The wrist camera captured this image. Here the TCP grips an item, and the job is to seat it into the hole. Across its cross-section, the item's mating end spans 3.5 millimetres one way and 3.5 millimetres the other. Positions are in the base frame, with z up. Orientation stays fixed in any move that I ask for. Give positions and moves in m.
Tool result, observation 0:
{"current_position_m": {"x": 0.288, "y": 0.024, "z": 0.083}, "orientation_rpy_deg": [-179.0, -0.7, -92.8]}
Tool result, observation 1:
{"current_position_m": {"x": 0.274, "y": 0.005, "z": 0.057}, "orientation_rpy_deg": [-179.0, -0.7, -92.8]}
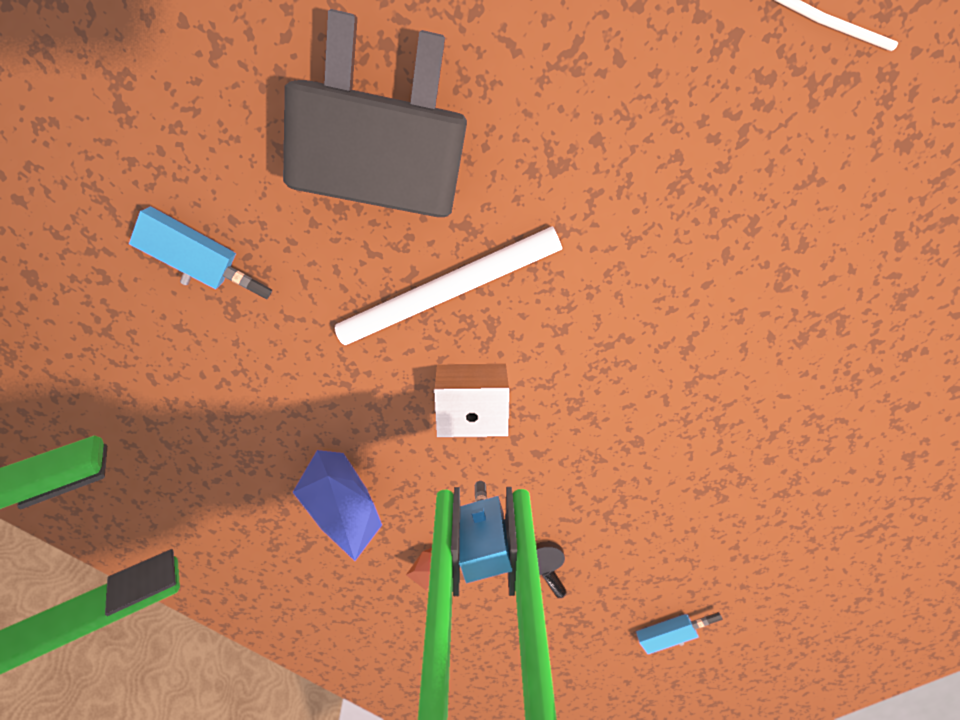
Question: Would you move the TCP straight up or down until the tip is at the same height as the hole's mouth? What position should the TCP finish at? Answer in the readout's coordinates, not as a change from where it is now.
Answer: {"x": 0.274, "y": 0.005, "z": 0.033}
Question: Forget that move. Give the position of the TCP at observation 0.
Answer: {"x": 0.288, "y": 0.024, "z": 0.083}
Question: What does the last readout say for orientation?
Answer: [-179.0, -0.7, -92.8]
